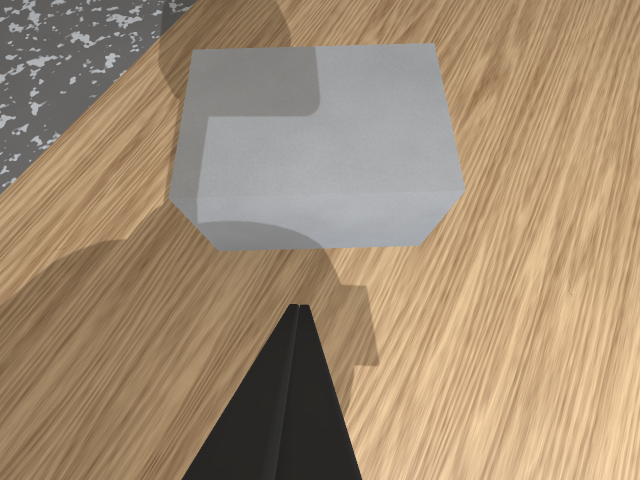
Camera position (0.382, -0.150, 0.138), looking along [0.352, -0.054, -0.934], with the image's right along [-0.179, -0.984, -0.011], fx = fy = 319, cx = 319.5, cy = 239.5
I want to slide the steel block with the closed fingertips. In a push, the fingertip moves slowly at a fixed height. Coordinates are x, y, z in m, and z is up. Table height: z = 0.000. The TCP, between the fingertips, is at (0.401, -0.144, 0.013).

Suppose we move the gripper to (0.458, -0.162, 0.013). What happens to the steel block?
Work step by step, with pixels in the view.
The push goes from (299, 313) to (319, 179).
In the view, it goes mostly up.
The center of mass is at (316, 156). Projected to the push's height, it's at (317, 173).
The push's line passes through the center of mass.
Pushing up, through the center of mass, slides it with almost no turn.
Answer: It slides along with almost no turn.
